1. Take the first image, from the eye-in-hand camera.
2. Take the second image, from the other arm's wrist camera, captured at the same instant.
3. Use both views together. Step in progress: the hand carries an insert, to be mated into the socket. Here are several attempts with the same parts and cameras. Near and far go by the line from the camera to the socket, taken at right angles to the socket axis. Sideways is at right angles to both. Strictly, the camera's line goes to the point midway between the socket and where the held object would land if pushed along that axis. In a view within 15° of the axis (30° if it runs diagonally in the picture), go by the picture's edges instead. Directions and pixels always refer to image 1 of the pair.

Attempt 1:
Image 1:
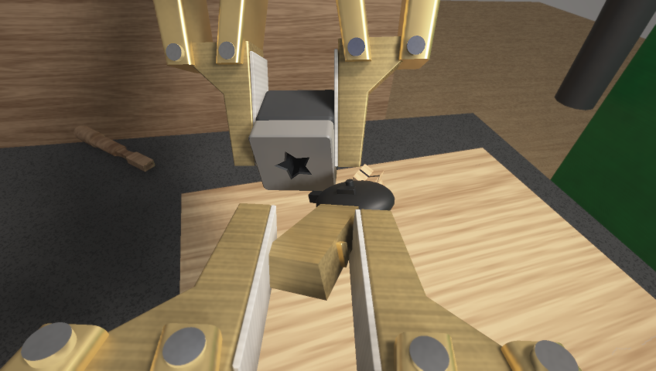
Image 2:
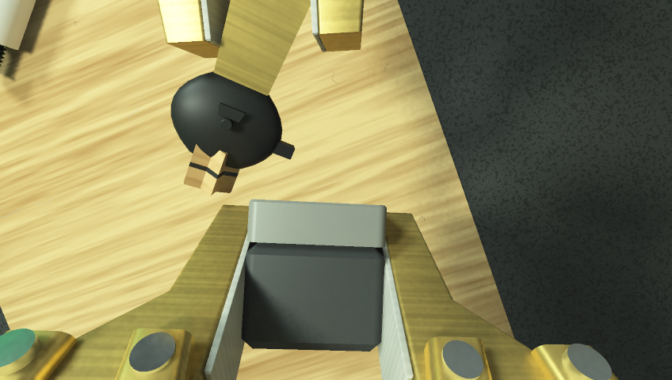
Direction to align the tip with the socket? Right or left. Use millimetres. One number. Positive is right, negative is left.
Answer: -22.3

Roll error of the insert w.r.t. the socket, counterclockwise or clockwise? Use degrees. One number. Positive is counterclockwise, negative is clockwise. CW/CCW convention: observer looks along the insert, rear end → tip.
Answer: 13

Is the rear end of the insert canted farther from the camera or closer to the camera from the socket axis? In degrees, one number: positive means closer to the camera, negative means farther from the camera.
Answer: 17
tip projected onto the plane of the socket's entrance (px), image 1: (372, 173)
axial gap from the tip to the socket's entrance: 2.2 mm

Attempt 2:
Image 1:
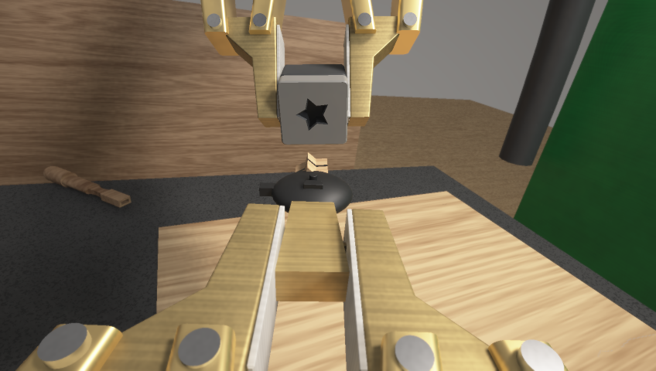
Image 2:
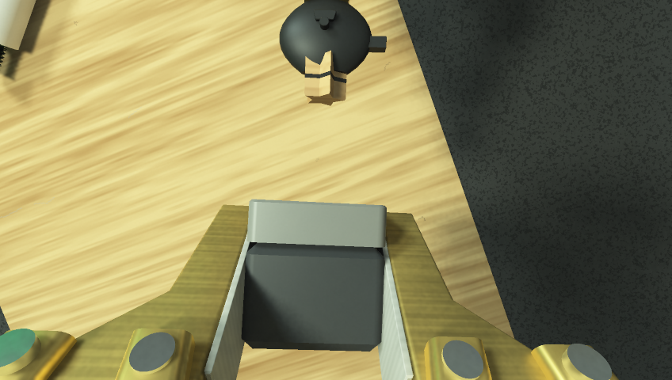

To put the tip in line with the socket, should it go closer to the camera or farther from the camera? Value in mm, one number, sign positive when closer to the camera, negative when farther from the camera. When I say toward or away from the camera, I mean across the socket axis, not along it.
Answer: 6.7

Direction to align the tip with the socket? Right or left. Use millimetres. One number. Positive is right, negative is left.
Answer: -0.6

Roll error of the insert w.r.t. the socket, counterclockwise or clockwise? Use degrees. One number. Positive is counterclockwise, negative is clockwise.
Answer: -4

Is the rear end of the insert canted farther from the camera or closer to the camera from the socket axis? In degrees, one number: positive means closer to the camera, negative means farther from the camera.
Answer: 0
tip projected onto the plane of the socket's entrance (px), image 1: (314, 133)
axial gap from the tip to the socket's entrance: 22.1 mm

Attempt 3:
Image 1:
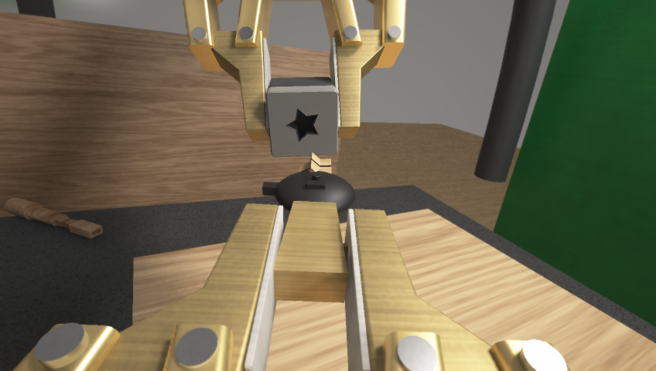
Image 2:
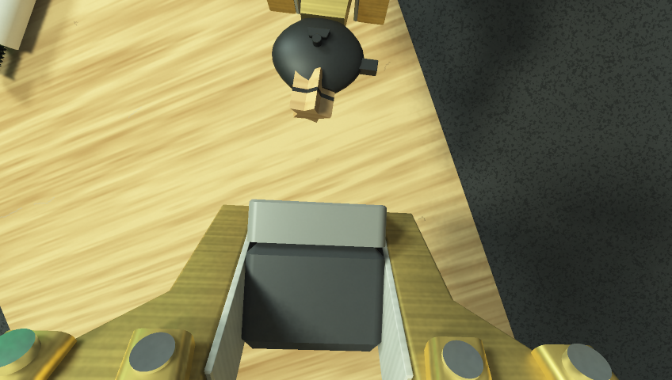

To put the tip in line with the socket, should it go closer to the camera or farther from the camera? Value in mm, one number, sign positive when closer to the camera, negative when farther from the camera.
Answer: 6.4

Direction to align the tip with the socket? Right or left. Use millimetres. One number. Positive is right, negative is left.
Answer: -2.5

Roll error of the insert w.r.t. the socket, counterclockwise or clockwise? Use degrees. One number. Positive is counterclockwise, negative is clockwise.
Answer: -3

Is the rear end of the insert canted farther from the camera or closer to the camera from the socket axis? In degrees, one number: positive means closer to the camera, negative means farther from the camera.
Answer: -4
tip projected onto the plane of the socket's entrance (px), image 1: (313, 142)
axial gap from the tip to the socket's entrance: 18.4 mm

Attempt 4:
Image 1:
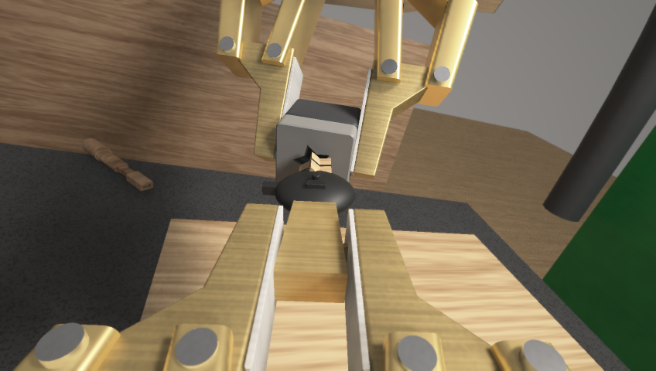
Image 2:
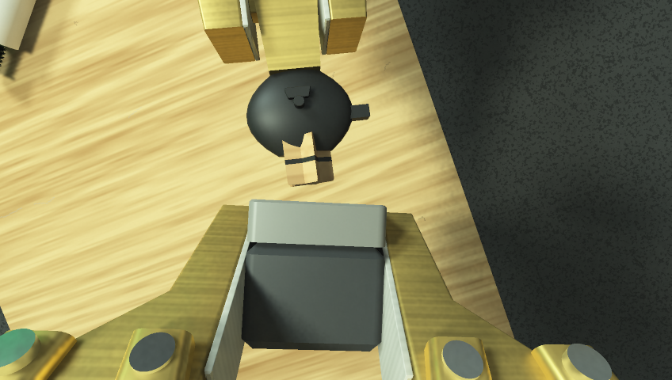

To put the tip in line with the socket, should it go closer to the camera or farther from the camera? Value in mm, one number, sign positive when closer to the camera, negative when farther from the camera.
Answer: -1.8

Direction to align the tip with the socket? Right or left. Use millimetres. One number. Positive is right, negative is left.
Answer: -1.5

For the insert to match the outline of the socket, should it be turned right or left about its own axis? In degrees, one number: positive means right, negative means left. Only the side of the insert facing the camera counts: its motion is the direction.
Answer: 2
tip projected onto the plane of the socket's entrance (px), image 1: (319, 160)
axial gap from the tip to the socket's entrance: 3.4 mm

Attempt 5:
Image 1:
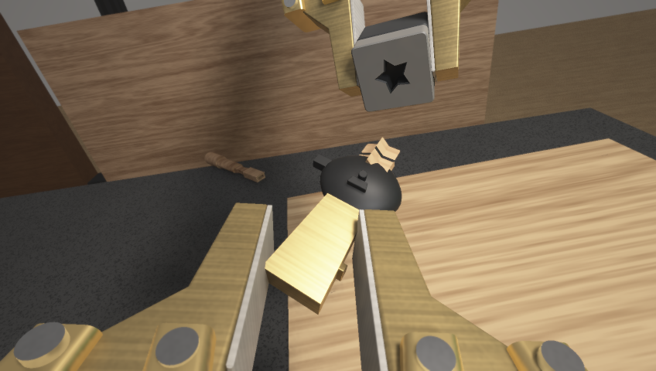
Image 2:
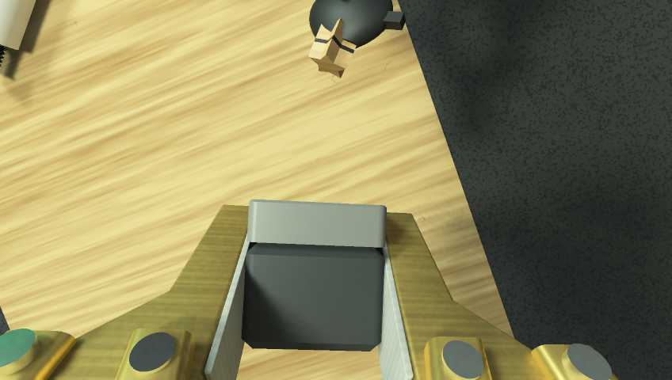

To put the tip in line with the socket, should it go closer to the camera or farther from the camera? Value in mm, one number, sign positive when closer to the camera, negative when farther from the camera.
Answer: 7.3

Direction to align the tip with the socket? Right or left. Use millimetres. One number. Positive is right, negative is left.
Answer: -2.5

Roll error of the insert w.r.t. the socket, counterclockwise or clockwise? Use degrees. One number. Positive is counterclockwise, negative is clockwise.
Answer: -26

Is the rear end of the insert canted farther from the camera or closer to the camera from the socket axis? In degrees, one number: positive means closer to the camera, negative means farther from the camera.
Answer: -11
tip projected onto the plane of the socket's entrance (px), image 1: (395, 99)
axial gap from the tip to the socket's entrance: 29.9 mm

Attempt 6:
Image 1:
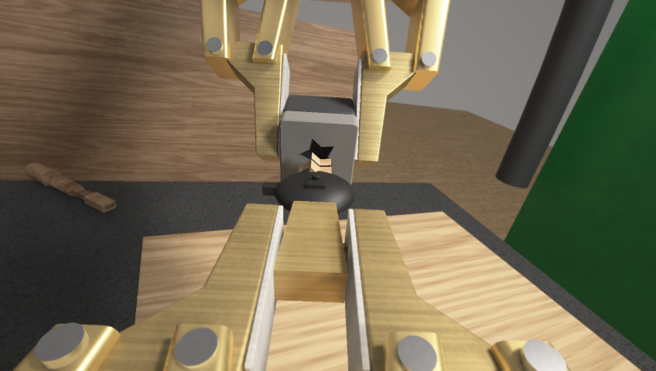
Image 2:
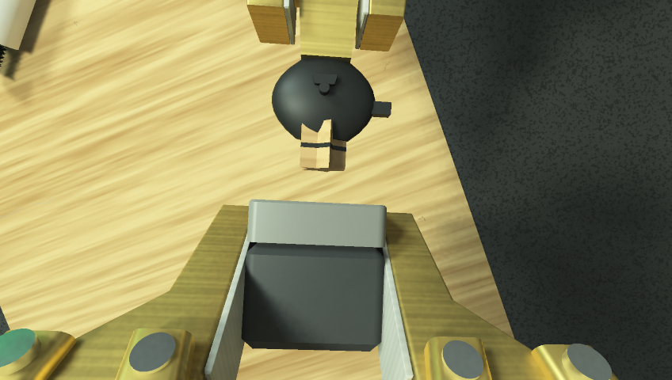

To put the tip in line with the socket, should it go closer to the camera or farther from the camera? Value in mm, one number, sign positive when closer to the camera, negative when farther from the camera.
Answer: 0.0

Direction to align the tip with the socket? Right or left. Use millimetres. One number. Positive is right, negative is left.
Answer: 0.0

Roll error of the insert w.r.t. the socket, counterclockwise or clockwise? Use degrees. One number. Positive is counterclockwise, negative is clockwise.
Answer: 0

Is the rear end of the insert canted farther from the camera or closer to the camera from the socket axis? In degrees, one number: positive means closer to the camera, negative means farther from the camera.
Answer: 0
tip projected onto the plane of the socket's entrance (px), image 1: (317, 155)
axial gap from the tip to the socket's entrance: 6.3 mm
